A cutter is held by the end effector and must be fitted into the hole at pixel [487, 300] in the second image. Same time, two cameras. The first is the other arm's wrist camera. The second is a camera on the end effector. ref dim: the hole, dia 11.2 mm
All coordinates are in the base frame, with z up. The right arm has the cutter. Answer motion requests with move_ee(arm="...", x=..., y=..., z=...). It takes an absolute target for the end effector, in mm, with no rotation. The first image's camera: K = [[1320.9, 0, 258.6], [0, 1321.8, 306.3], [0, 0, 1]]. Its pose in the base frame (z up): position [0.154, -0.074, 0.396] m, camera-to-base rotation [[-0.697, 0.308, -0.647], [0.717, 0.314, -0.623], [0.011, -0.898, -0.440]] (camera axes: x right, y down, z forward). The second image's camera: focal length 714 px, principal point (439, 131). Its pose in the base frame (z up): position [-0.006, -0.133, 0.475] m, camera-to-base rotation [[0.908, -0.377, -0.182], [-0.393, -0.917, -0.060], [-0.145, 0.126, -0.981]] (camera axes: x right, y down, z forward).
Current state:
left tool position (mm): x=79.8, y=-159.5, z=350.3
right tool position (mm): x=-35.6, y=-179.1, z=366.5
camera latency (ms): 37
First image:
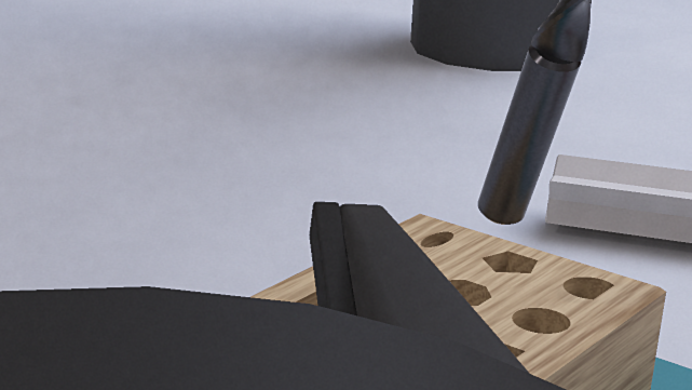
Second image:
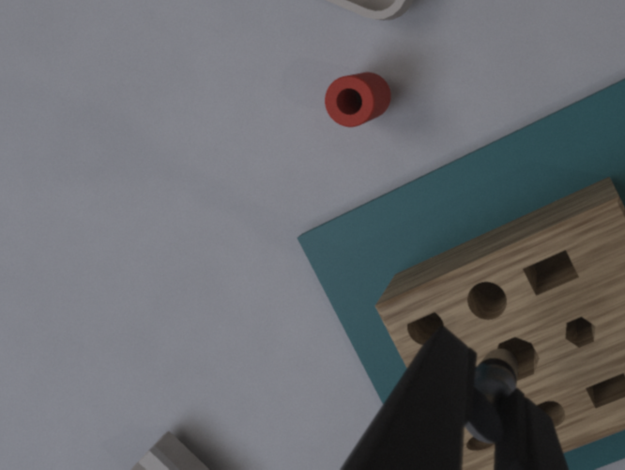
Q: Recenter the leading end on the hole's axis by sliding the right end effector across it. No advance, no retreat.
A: move_ee(arm="right", x=-36.2, y=-167.8, z=366.5)
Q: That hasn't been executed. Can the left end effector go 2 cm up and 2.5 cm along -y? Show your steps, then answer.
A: Now at x=79.8, y=-159.5, z=350.3
Move by x=0.0, y=-25.0, z=20.0
x: 79.8 + 0.0 = 79.8
y: -159.5 - 25.0 = -184.5
z: 350.3 + 20.0 = 370.3
Answer: move_ee(arm="left", x=79.8, y=-184.5, z=370.3)
